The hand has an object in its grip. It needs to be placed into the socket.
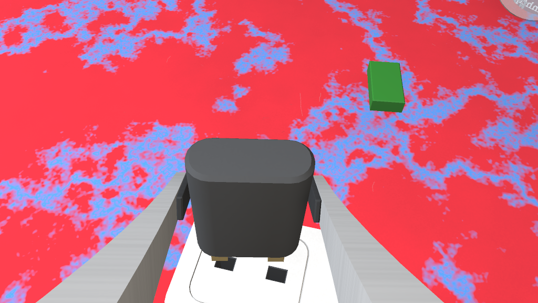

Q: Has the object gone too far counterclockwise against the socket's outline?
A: Yes
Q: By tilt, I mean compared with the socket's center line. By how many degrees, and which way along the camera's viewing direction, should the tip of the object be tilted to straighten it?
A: 2° away from the camera
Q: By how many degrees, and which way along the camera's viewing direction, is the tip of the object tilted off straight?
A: 2° toward the camera
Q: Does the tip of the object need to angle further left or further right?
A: Further right
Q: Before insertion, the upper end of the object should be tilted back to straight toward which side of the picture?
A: Left
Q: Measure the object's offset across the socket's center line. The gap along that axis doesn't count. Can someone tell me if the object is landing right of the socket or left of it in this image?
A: It's landing left of it.
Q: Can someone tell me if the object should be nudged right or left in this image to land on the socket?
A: It should be nudged right.
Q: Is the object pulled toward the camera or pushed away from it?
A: pushed
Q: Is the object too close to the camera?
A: No.
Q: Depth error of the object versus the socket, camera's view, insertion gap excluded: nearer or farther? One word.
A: farther
